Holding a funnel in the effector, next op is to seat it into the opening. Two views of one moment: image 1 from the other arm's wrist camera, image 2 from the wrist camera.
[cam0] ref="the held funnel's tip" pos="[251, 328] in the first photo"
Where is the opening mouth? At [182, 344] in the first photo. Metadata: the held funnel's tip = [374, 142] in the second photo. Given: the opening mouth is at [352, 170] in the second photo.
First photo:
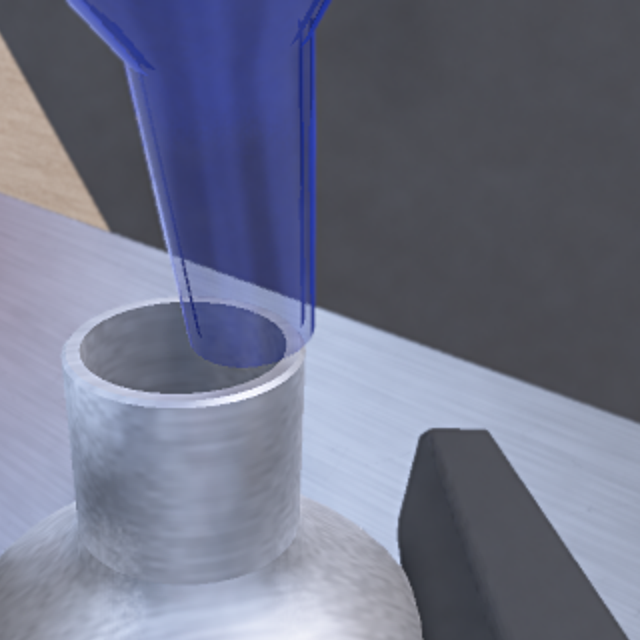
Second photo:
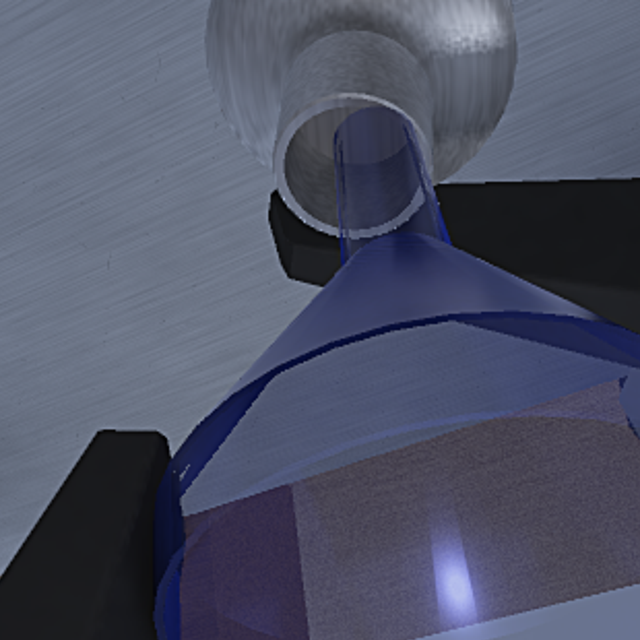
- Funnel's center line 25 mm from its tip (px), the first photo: [216, 32]
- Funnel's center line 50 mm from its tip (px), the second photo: [433, 451]
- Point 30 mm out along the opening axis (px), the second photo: [341, 309]
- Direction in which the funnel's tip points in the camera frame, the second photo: [-0.13, -0.81, 0.58]
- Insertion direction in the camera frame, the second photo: [0.01, -0.72, 0.69]
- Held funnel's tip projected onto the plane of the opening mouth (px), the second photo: [375, 133]
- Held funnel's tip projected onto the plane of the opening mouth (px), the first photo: [251, 352]

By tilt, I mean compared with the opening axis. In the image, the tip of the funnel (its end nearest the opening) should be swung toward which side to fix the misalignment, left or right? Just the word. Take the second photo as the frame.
right

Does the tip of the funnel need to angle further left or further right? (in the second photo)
Further right

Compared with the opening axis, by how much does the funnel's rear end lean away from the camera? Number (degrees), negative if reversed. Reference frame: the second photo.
8

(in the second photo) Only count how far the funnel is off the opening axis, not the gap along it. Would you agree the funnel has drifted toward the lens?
Yes

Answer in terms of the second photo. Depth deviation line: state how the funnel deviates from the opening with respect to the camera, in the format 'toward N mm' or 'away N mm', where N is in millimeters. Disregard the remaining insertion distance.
toward 5.6 mm

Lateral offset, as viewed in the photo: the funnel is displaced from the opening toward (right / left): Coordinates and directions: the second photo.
Right

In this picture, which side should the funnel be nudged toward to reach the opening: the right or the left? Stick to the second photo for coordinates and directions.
It should be nudged toward the left.

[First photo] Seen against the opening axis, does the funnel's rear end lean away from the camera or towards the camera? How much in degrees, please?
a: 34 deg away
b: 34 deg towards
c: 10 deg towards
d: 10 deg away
c

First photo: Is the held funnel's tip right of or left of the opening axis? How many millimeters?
Right, 5.9 mm

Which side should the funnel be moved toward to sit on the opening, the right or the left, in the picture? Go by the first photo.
left
